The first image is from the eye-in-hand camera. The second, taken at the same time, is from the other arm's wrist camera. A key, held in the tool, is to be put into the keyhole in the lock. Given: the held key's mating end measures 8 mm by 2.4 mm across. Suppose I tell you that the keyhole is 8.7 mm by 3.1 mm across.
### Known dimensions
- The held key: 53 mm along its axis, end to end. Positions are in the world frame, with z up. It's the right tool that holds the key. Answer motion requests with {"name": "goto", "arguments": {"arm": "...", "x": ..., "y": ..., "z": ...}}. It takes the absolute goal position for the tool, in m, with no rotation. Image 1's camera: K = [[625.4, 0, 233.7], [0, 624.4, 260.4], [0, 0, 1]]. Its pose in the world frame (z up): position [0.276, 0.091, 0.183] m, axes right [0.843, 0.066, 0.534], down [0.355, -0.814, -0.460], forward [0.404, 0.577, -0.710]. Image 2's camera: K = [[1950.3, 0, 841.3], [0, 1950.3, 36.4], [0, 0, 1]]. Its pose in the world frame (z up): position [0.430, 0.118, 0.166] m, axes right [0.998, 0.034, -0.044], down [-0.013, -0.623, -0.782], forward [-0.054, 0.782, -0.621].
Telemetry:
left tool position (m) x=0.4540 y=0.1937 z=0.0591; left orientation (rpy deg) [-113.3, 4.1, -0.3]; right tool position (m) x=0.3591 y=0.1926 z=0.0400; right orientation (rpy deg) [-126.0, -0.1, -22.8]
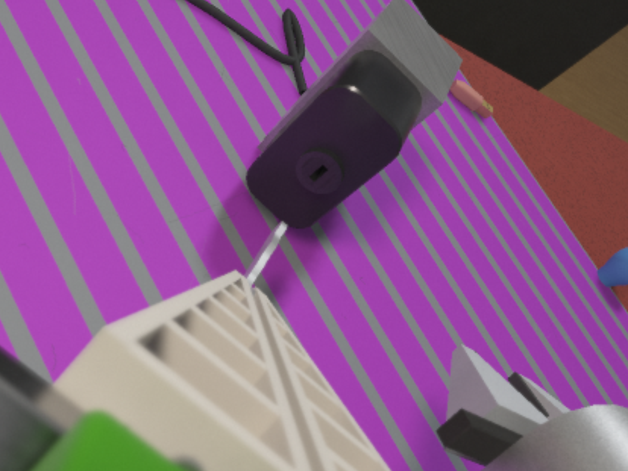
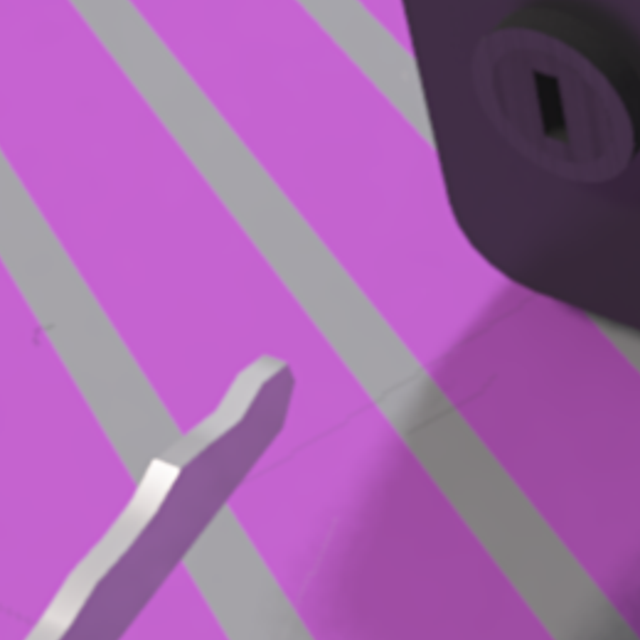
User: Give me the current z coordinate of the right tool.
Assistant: 0.0400
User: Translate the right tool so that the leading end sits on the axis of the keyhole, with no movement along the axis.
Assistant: {"name": "goto", "arguments": {"arm": "right", "x": 0.3598, "y": 0.1923, "z": 0.0383}}
